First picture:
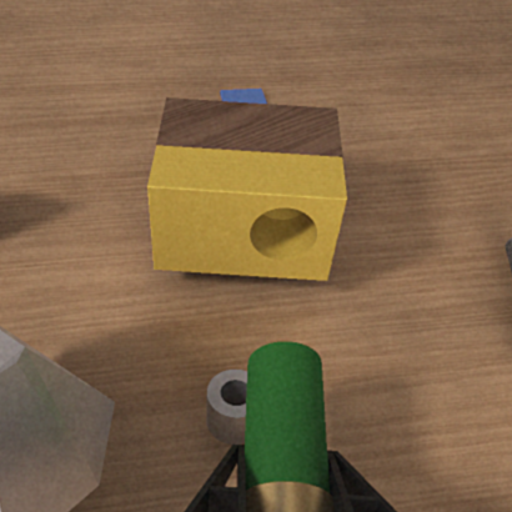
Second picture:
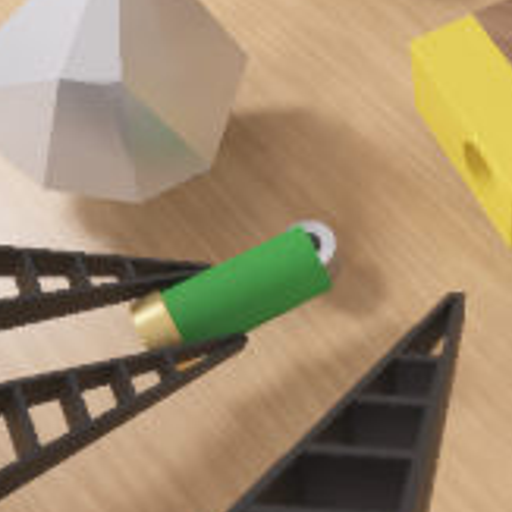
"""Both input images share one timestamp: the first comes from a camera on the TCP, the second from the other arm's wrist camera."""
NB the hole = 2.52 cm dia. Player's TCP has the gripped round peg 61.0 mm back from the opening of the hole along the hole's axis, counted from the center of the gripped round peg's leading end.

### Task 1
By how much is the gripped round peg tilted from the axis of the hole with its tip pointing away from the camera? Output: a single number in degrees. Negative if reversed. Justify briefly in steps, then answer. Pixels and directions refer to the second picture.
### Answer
If it were straight, the gripped round peg would be seen about 86° from end-on
It's seen about 86° from end-on
Its back end leans 86 - 86 = 0°
Answer: 0
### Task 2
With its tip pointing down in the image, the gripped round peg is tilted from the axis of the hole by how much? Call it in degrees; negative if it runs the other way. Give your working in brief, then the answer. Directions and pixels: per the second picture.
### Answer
Tip at (316, 256)
50 mm back along its center line: (164, 333)
If it were straight, that would be at (163, 333)
The difference has a component of 0.1 px down in the image
At about 3.31 px/mm, that's 0.1 / 3.31 = 0.0 mm
Its back end leans asin(0.0 / 50) = 0° that way
Answer: 0
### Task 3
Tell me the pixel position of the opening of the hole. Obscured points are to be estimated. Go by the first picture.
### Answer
(283, 235)
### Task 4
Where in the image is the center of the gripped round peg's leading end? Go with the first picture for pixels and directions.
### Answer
(284, 364)
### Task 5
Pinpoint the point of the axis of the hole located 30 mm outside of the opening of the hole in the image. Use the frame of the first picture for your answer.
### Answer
(284, 292)
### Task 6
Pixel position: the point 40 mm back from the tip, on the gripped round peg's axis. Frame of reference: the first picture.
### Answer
(285, 483)
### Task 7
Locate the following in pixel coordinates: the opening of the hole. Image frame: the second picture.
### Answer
(481, 174)
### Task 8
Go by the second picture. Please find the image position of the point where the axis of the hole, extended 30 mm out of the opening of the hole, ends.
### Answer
(403, 213)
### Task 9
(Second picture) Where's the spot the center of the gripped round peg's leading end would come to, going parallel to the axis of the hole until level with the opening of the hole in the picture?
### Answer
(480, 174)
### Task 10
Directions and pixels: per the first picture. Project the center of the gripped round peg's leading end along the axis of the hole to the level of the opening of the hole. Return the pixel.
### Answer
(283, 235)
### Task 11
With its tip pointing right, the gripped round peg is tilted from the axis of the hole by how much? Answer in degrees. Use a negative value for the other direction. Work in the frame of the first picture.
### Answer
0
